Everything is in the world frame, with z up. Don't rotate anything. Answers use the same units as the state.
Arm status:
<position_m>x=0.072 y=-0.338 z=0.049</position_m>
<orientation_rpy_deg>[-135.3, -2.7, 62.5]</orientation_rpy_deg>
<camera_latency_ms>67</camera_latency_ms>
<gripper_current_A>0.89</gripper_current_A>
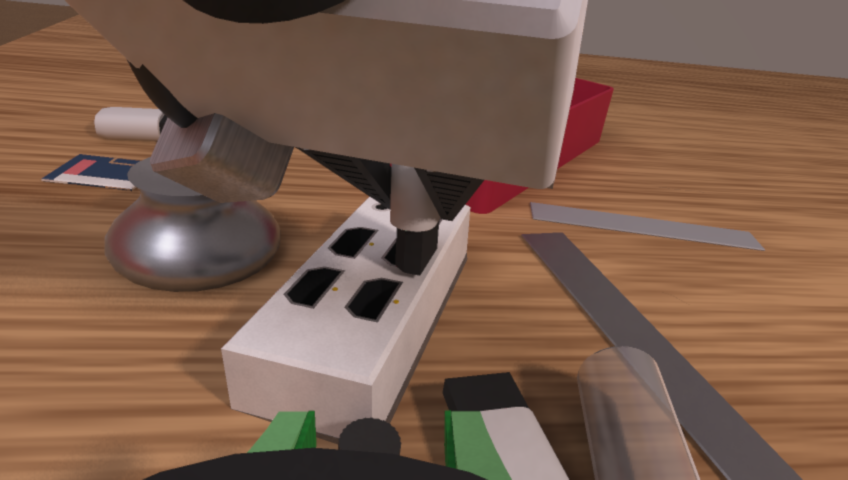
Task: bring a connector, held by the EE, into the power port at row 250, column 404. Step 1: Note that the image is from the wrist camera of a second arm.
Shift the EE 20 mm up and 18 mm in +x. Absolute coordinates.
x=0.090 y=-0.338 z=0.069
